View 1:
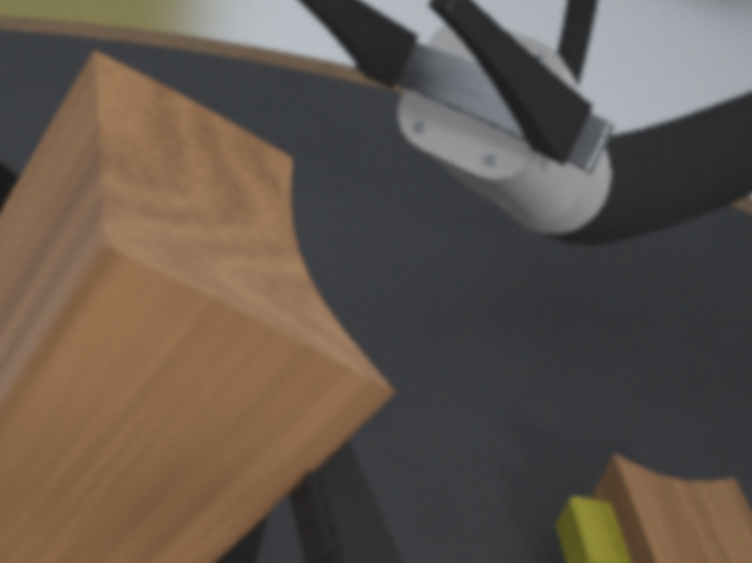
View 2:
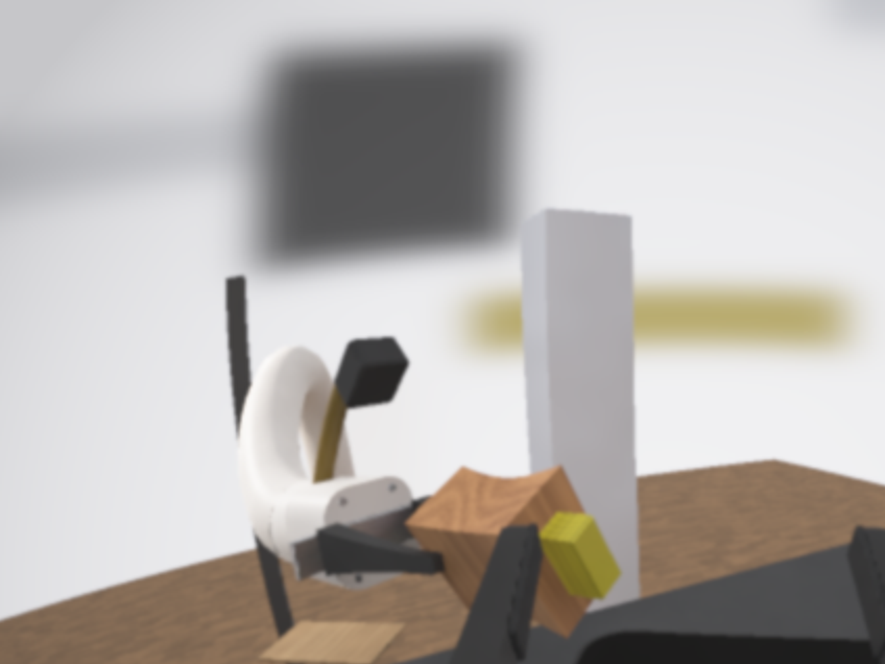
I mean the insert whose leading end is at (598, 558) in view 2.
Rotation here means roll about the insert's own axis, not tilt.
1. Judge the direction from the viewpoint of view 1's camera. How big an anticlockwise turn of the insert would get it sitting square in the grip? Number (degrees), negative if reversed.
27
